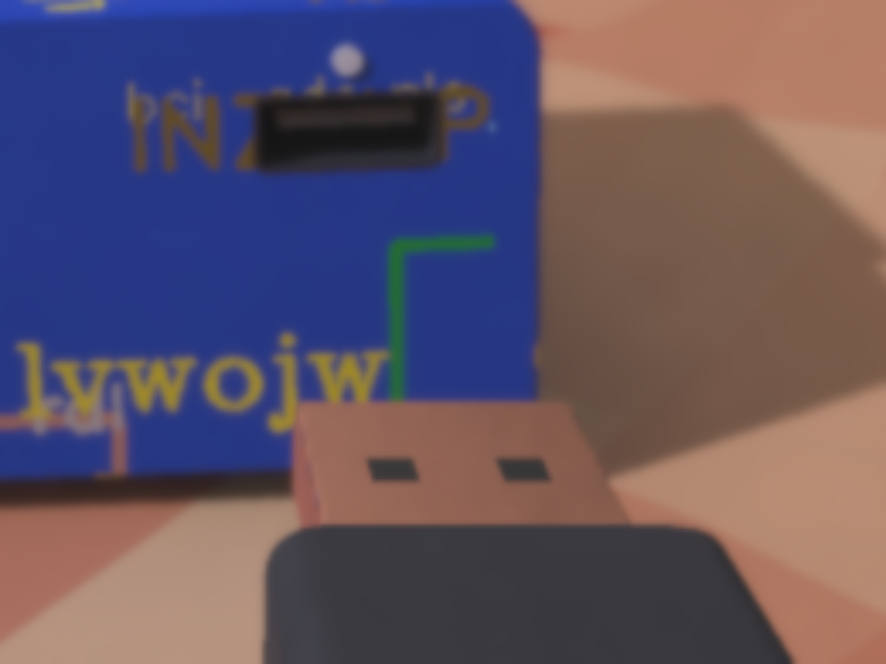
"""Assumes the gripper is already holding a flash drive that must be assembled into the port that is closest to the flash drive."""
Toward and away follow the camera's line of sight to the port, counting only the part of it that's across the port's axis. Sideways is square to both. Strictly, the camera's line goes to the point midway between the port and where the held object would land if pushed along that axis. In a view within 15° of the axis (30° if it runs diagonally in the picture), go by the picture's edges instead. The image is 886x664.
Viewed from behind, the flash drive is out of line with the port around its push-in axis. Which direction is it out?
Clockwise

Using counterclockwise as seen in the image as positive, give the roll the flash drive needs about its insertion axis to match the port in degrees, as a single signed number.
2

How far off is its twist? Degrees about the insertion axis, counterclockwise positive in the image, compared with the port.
-2

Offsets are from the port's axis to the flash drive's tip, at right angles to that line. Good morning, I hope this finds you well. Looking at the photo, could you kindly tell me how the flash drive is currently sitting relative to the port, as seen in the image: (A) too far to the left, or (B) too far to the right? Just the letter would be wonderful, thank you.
A

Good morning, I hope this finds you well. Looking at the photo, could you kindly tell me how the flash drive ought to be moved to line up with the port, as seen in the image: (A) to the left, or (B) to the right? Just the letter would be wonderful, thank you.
B

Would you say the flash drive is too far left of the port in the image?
Yes

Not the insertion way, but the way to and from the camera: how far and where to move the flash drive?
2.5 mm farther from the camera

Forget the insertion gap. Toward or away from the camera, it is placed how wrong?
Too much toward the camera
